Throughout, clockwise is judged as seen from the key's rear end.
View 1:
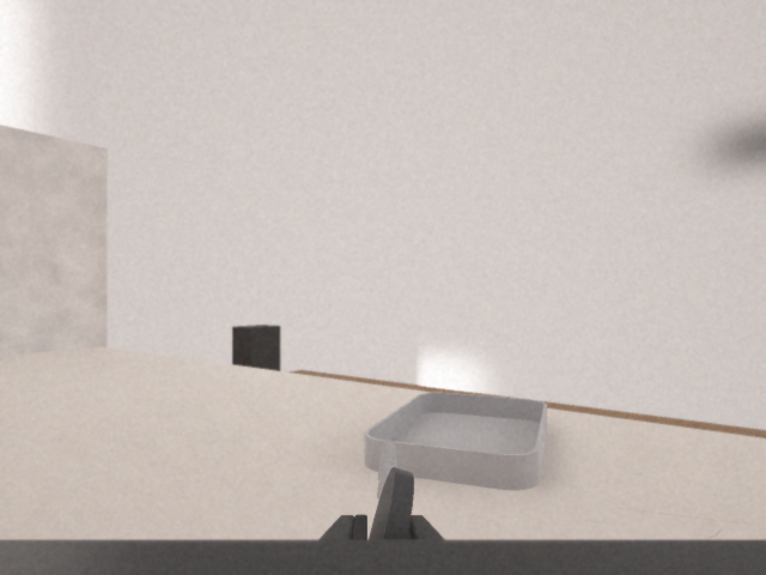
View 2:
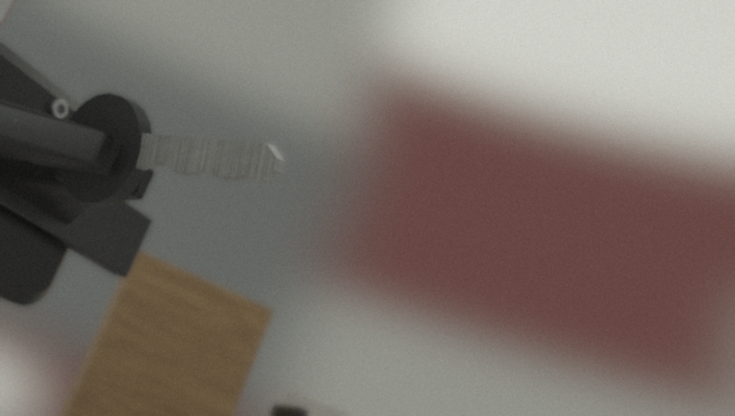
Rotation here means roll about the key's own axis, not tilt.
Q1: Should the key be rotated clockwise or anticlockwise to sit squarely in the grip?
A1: Anticlockwise

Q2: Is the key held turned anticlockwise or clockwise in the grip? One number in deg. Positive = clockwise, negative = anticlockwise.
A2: 16
